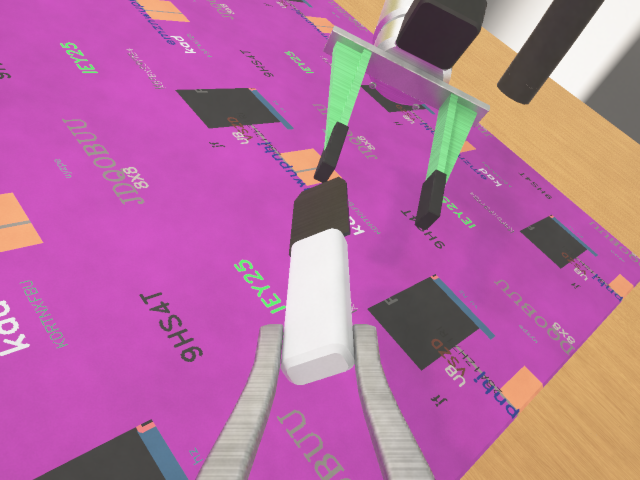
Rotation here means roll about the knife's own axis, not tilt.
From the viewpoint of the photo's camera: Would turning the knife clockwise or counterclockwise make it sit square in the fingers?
clockwise
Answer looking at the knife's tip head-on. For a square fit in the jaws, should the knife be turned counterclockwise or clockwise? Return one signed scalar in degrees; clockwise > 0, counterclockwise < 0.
-25
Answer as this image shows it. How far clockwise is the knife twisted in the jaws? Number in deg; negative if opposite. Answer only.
-25
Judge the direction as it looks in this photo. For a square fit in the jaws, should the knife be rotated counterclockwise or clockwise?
clockwise
